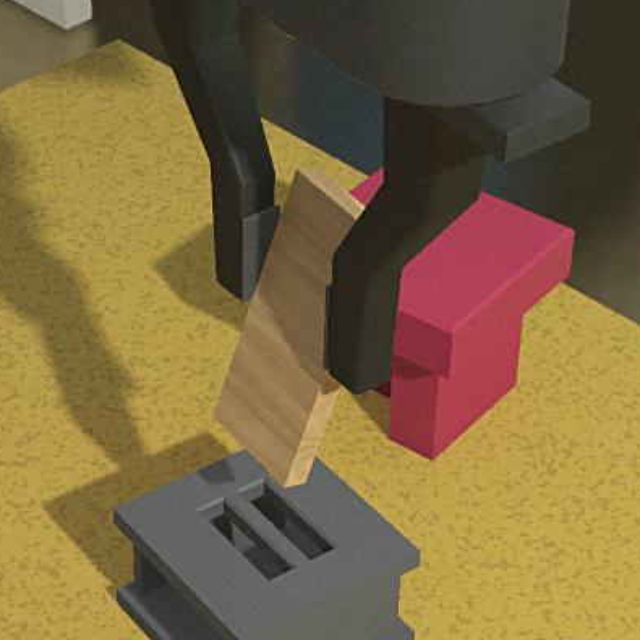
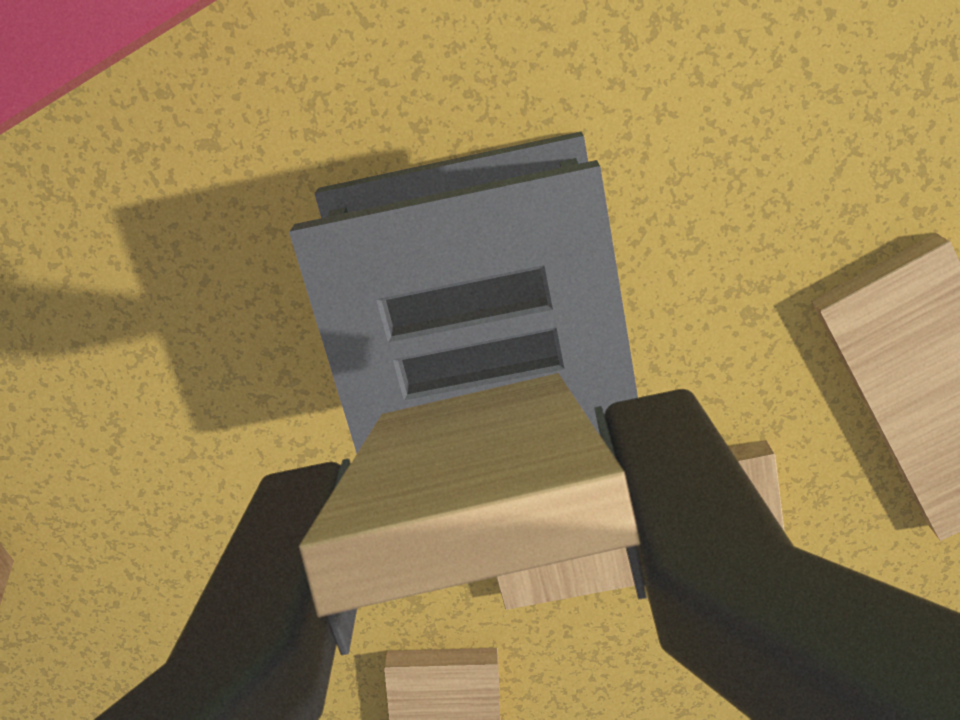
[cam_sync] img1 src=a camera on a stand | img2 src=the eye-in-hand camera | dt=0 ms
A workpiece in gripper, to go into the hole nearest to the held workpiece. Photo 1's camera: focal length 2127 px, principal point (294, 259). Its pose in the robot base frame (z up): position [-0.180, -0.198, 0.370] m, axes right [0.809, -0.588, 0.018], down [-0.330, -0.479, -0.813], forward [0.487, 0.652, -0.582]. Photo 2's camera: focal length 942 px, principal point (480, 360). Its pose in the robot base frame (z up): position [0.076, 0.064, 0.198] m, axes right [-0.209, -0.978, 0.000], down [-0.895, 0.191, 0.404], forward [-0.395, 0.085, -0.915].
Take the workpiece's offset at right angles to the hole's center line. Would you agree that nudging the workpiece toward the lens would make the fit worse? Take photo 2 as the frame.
Yes
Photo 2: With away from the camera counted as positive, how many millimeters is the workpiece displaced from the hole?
-2.9 mm
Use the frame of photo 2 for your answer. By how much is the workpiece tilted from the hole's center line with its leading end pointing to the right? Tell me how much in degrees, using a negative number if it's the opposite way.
0
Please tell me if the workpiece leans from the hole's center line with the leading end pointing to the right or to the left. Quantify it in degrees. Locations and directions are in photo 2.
0°
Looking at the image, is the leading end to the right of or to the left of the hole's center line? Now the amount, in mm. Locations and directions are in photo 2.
left, 0.6 mm
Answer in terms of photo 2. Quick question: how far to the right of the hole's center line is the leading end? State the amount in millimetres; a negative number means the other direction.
-0.6
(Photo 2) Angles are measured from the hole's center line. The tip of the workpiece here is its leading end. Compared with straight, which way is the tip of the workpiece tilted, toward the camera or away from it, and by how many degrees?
Away from the camera, 17°
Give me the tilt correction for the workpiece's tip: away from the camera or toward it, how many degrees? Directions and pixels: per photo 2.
Toward the camera, 17°
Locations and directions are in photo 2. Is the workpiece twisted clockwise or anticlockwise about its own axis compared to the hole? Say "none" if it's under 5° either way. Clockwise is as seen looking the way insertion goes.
none
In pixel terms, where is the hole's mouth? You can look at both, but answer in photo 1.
(245, 537)
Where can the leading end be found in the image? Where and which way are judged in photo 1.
(258, 449)
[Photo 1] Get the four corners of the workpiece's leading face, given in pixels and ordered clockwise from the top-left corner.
(212, 416), (233, 413), (304, 483), (283, 488)
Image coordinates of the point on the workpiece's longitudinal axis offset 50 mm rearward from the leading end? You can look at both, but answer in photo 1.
(329, 247)
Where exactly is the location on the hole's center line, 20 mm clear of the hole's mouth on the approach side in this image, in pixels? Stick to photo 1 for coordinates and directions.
(246, 467)
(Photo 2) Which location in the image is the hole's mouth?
(478, 364)
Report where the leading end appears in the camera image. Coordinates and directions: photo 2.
(474, 413)
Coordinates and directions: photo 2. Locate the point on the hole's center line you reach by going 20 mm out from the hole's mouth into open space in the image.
(478, 420)
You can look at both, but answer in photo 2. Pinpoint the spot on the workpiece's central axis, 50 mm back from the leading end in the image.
(471, 507)
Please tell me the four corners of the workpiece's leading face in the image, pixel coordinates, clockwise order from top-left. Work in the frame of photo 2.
(381, 413), (558, 372), (567, 412), (391, 453)
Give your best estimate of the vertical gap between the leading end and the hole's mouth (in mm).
23.3 mm
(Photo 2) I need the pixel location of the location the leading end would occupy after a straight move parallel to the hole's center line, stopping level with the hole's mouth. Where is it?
(475, 348)
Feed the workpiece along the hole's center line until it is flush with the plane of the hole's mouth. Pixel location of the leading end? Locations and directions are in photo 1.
(257, 532)
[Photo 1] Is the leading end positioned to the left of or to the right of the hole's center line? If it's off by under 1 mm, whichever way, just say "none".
right
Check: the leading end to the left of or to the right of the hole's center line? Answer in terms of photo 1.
right
